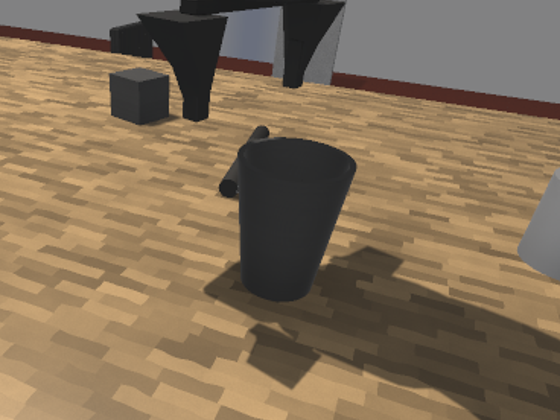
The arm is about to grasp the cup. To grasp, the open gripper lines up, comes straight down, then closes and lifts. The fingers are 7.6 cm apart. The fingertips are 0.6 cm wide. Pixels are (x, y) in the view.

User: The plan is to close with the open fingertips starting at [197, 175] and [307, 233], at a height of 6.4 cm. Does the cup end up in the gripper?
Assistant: No.
